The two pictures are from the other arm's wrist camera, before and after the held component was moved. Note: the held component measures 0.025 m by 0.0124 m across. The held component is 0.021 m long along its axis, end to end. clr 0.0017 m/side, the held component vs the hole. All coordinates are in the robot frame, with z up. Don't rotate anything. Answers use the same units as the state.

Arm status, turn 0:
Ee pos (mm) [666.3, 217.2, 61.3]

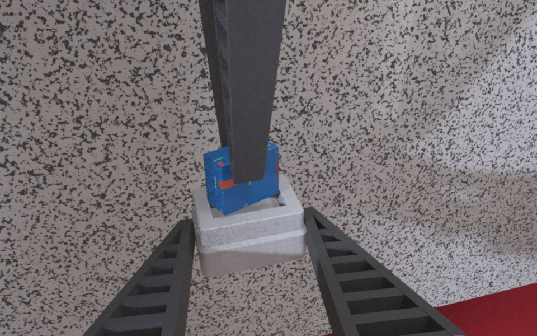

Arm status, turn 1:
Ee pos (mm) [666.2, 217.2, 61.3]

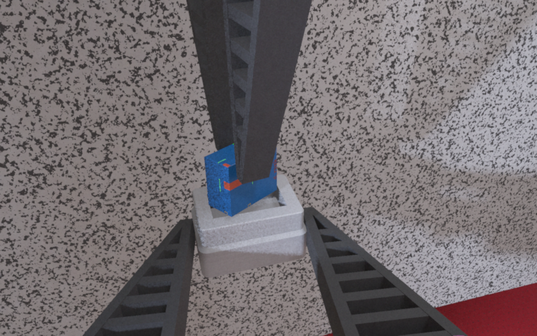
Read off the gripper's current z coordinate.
61.3 mm
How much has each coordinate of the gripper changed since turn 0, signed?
[-0.1, 0.0, 0.0]
